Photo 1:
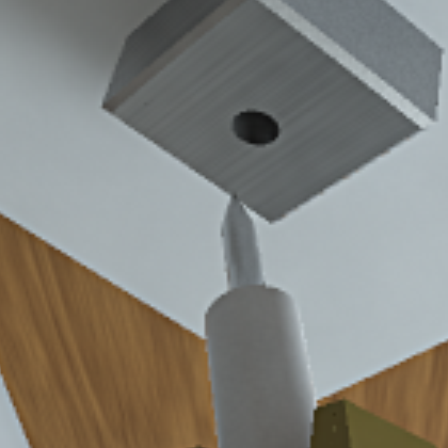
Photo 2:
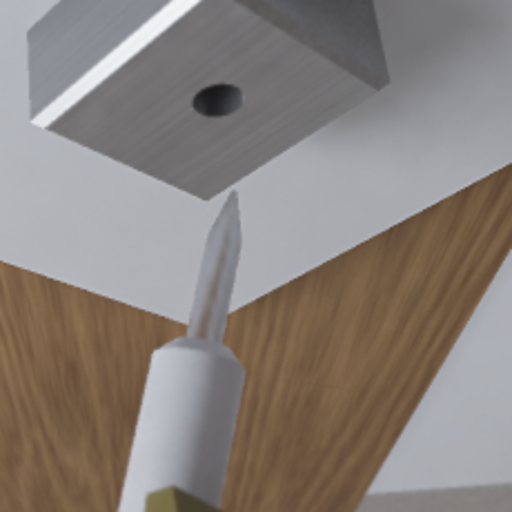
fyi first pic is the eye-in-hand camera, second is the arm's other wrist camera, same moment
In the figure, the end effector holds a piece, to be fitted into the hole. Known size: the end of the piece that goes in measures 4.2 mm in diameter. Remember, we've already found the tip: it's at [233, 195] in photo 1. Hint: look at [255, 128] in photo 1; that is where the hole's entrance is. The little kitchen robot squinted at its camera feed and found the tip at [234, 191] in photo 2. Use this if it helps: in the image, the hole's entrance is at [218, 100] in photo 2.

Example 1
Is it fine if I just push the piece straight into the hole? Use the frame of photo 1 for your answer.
Not yet. Swing the piece's back end 14.0° left and 12.1° away from the camera, pivoting on its tip. Then slide it straight in.
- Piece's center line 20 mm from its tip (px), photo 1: [250, 308]
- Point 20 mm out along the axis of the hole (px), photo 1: [227, 244]
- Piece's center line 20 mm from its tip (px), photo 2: [202, 349]
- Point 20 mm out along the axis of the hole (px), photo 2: [236, 240]
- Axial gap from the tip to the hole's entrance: 13 mm
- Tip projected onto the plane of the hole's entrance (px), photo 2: [222, 104]
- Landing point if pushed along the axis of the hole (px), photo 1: [250, 123]
